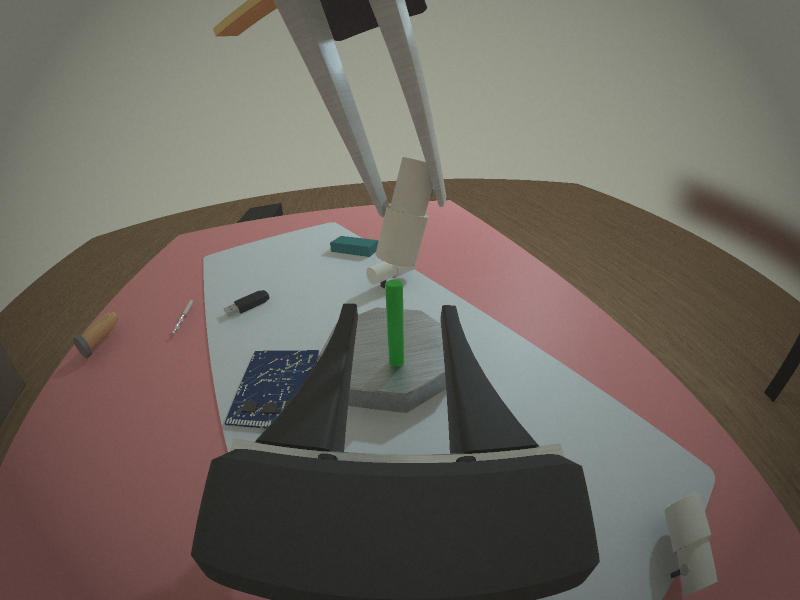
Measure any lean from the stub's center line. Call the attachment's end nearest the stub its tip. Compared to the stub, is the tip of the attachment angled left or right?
Left.
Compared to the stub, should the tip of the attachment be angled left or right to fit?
Right.
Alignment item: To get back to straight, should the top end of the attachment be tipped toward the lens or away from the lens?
The top end should be tipped 7° toward the lens.
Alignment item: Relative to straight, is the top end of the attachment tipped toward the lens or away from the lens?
The top end is tipped 7° away from the lens.
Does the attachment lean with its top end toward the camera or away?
away
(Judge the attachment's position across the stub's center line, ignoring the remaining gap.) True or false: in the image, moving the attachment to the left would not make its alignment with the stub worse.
True
